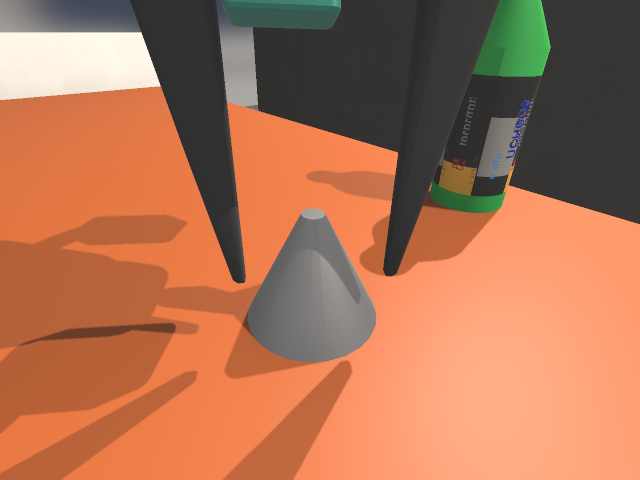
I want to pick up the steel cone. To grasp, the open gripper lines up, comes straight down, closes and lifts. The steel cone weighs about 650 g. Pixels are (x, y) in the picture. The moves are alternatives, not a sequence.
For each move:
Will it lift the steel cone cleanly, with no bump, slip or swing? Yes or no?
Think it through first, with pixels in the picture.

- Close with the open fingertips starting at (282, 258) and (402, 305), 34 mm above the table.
Way in: a finger hits the steel cone at (283, 245).
Answer: No

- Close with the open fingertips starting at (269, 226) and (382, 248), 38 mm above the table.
Way in: clear.
The fingers overlap it by 7 mm from their tips.
They meet a corner or a slope.
That's too steep for friction to hold.
Answer: No
